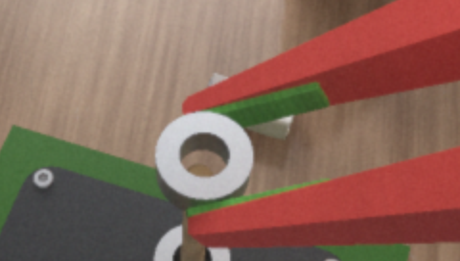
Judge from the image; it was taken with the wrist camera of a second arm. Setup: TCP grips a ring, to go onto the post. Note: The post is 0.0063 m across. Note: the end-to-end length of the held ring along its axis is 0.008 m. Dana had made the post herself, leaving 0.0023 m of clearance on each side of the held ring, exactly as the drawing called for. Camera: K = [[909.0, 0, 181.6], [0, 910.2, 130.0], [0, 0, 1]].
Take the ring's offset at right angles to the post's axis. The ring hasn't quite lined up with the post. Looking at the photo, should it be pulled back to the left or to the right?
It should be pulled back to the left.
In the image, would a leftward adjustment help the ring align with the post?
Yes
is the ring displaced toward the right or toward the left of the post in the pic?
toward the right
